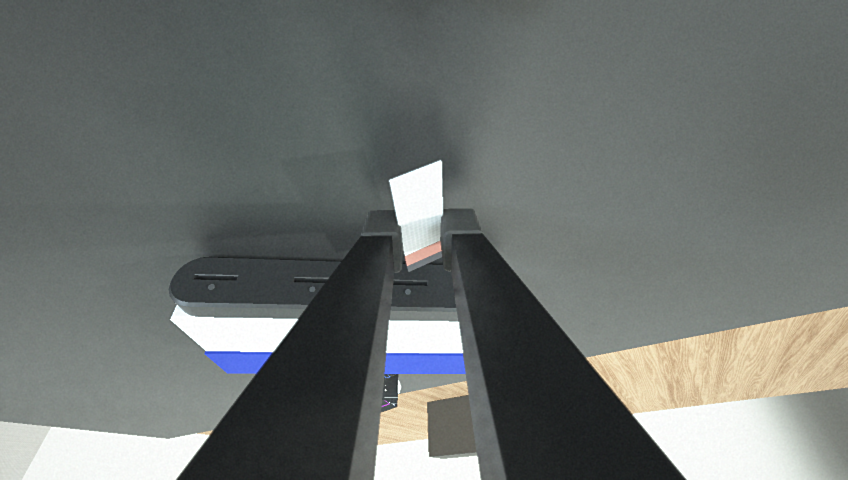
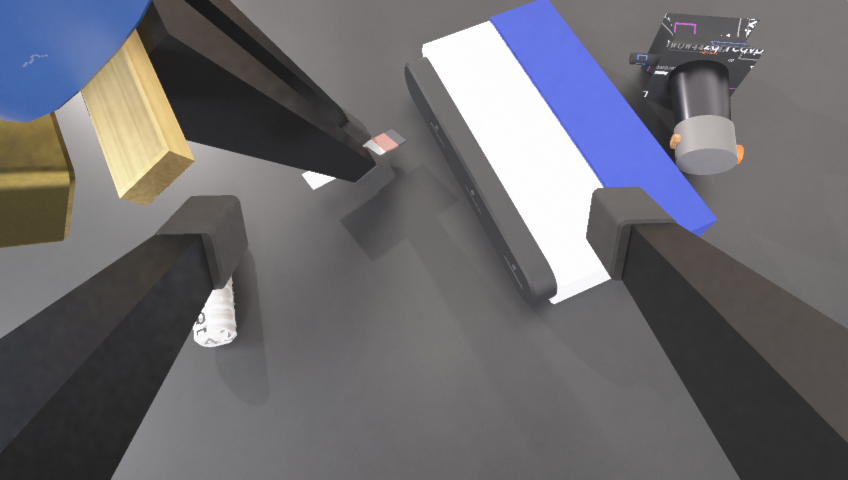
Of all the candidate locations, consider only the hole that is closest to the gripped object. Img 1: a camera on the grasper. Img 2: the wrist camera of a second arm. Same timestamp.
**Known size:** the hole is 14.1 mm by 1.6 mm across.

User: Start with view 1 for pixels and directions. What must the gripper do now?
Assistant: Tilt the gripped object's rear end 8° right and 4° away from the camera, pivoting on its tip. Turn it 24° clockwise, as seen from its rear end. Shift the gripped object 0.005 m left. Then slide it straight in.

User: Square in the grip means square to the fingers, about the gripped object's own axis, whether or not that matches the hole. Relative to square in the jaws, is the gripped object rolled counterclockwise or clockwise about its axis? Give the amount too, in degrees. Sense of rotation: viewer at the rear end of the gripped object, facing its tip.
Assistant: counterclockwise, 24°
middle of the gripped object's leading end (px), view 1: [426, 263]
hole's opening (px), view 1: [408, 282]
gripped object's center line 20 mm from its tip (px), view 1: [422, 227]
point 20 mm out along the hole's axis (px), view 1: [411, 251]
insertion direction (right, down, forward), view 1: [-0.10, 0.60, 0.79]
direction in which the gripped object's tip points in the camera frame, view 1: [0.06, 0.56, 0.83]
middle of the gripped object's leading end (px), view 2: [399, 135]
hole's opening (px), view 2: [437, 133]
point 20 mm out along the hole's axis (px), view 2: [392, 150]
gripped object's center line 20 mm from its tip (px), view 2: [357, 156]
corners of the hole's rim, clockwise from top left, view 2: [430, 119], [444, 145], [444, 147], [430, 122]
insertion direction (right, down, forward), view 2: [0.92, -0.38, 0.13]
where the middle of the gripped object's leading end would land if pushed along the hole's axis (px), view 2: [432, 122]
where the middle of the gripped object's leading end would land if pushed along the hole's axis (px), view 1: [422, 285]
